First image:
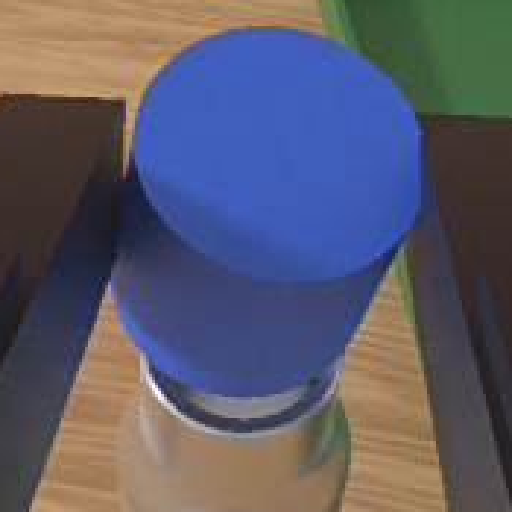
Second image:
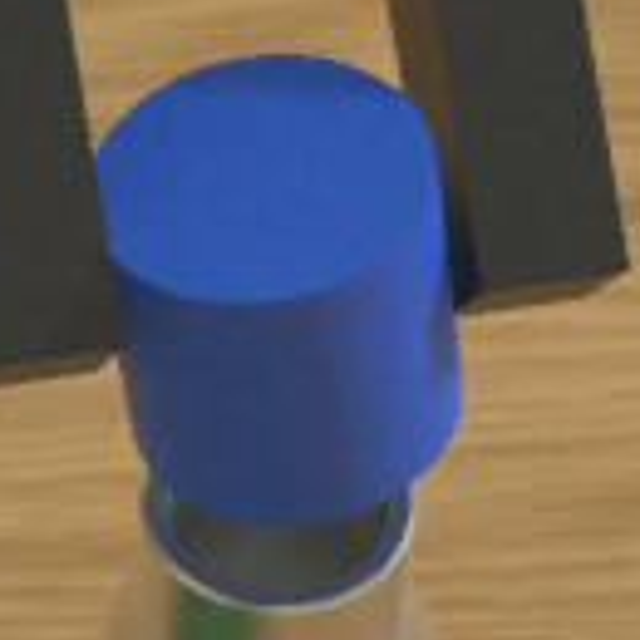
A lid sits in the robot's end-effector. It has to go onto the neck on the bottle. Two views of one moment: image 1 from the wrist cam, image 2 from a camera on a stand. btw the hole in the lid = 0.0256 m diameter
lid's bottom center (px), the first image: (239, 276)
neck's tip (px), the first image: (243, 343)
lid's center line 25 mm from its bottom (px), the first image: (278, 160)
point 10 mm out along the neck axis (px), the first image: (247, 295)
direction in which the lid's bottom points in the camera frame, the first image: [-0.22, 0.57, 0.79]
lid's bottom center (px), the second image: (297, 403)
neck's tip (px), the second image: (278, 498)
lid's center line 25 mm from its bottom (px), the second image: (263, 198)
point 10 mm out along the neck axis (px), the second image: (282, 429)
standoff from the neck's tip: 13.5 mm
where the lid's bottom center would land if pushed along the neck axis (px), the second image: (291, 496)
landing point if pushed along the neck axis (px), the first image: (234, 342)
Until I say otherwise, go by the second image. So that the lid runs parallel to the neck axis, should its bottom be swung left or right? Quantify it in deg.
left, 9°
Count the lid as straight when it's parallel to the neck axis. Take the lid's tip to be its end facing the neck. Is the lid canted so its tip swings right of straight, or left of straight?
Right
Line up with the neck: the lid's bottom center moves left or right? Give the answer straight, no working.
left
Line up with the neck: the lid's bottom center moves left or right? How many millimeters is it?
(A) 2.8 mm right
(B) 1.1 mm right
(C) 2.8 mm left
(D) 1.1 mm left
D
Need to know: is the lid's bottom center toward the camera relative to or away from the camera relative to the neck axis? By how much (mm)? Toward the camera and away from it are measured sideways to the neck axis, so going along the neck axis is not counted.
away, 0.2 mm
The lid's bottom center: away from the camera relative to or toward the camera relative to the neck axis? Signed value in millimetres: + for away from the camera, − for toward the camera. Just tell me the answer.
0.2
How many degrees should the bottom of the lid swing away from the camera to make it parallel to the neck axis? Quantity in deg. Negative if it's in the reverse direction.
5
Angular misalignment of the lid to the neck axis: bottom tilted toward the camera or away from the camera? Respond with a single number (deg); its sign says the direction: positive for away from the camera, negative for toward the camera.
-5
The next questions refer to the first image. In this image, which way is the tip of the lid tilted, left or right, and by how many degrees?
Left, 7 degrees
